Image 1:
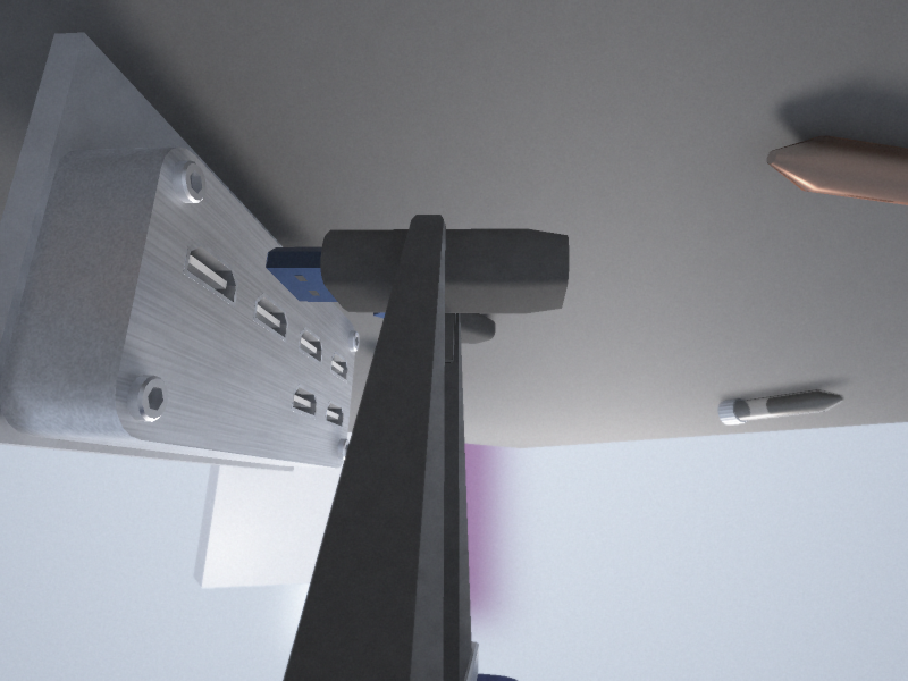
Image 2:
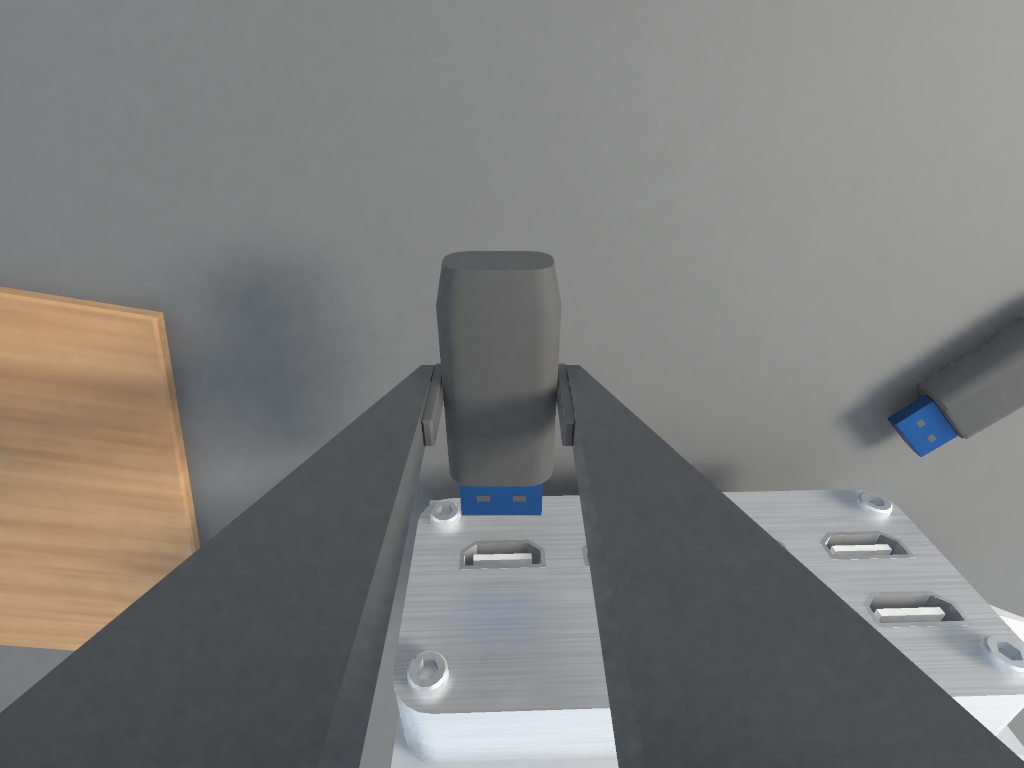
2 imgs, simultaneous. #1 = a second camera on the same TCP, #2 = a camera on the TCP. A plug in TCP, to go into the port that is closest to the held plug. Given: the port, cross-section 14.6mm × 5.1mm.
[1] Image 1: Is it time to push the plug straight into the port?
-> Yes. It's lined up and straight, so slide it straight in.
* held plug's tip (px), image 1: [284, 273]
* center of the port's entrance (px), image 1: [214, 273]
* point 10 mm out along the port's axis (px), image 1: [271, 273]
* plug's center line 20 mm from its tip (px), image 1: [404, 273]
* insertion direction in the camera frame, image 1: [-0.99, -0.01, 0.11]
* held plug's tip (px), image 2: [501, 507]
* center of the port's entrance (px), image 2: [502, 554]
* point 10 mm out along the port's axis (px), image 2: [501, 516]
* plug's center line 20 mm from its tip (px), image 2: [500, 415]
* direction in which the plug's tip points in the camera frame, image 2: [0.00, 0.85, 0.52]
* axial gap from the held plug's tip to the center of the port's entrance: 12.2 mm
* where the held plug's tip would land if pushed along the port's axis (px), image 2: [502, 553]
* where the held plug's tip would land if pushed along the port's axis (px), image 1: [214, 273]
